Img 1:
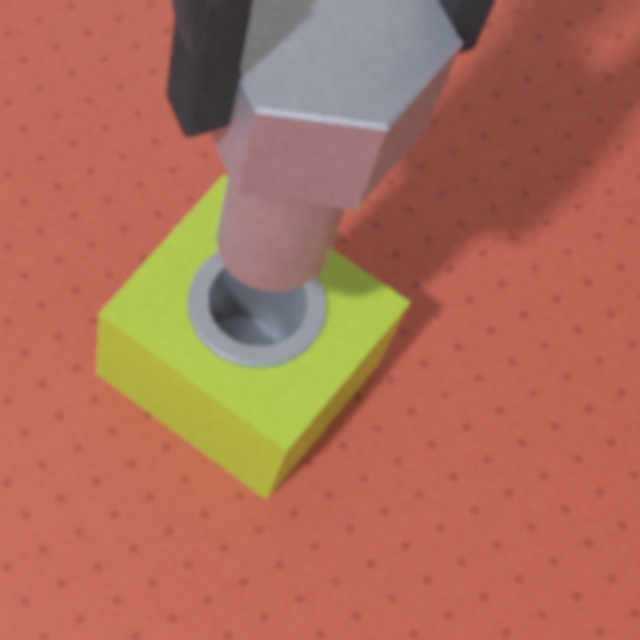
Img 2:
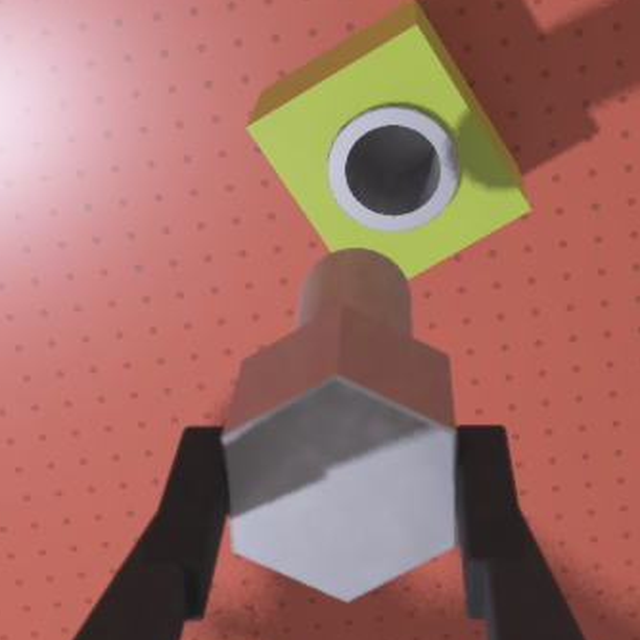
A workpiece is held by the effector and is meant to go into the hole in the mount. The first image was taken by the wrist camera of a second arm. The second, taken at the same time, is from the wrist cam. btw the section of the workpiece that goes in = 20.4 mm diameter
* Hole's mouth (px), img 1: [257, 301]
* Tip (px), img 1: [273, 240]
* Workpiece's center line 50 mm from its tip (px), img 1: [323, 62]
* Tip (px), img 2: [356, 299]
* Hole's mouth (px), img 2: [393, 171]
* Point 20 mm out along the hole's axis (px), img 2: [392, 204]
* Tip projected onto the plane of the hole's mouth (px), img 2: [362, 210]
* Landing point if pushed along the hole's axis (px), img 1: [243, 348]
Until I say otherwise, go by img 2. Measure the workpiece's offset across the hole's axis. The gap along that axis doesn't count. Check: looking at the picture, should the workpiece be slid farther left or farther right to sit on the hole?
Farther right
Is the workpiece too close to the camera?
No.
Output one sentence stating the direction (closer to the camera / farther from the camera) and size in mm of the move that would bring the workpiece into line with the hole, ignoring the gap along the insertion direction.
Move it 9 mm closer to the camera.
